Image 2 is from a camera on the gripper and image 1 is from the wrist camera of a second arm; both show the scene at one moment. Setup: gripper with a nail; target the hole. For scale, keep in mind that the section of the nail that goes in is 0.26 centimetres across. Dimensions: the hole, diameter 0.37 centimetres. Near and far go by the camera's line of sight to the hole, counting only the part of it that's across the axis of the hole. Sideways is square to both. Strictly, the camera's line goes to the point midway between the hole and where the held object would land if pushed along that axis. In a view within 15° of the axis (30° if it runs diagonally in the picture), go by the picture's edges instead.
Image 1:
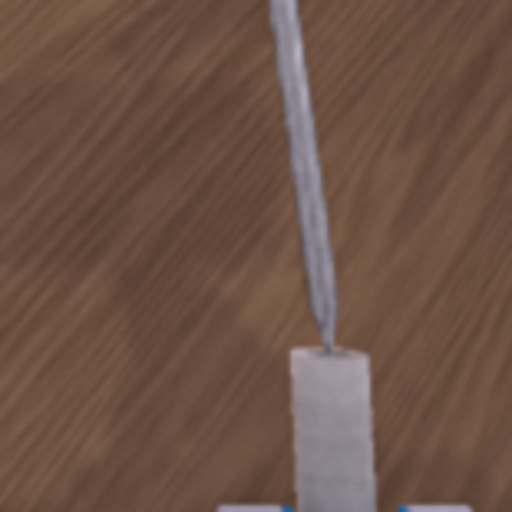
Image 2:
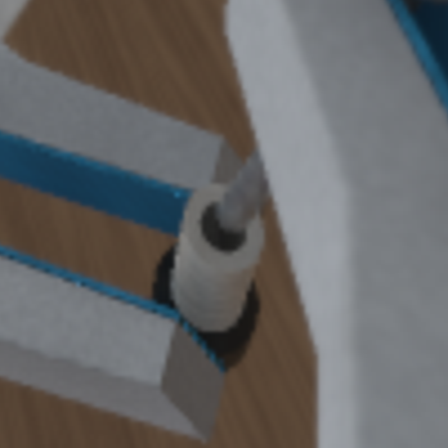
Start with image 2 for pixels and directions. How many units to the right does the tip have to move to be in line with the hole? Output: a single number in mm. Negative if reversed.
0
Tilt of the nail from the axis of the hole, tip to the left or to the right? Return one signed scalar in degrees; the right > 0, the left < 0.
-7
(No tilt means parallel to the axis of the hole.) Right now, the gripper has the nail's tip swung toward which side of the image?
Left
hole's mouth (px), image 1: [328, 353]
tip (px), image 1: [329, 351]
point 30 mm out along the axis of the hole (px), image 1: [313, 11]
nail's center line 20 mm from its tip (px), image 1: [298, 123]
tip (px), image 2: [223, 226]
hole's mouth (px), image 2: [223, 227]
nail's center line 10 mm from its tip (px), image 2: [249, 191]
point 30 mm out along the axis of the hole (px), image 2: [255, 102]
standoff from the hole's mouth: 0 mm
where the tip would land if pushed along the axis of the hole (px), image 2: [223, 227]
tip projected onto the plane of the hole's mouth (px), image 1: [329, 353]
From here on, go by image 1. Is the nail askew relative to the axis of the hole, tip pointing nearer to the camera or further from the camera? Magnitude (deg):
5° nearer
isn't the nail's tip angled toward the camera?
yes
